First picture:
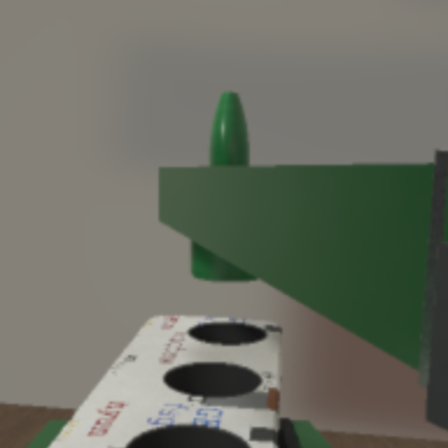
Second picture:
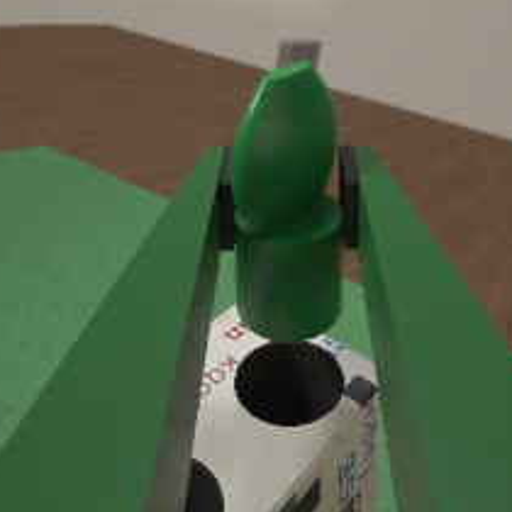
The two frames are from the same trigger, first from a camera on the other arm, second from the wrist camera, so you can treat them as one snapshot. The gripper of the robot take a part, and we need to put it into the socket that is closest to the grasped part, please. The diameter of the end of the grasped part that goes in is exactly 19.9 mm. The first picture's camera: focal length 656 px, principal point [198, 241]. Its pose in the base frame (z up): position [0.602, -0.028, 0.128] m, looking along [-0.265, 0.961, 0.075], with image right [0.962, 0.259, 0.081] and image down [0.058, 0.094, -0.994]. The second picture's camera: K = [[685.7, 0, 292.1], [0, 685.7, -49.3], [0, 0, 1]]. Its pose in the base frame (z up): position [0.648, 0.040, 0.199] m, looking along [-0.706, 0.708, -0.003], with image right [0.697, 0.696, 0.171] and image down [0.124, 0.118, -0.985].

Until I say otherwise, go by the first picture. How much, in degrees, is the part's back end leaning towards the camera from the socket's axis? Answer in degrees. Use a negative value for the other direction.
-1

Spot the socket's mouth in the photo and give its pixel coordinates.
[227, 332]

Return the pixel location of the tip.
[229, 275]

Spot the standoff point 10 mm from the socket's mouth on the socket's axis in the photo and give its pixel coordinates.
[228, 295]

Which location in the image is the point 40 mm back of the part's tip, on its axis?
[229, 118]

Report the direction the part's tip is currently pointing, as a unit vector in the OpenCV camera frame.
[0.00, 0.99, 0.14]

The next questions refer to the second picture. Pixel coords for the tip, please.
[289, 306]

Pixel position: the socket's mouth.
[289, 379]

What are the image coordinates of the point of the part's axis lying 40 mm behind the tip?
[287, 102]

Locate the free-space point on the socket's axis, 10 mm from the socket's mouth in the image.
[289, 332]

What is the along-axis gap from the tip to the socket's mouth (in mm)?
15 mm

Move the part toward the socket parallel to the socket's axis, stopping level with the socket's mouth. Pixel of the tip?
[289, 379]

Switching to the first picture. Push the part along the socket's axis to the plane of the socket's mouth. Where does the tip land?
[227, 332]
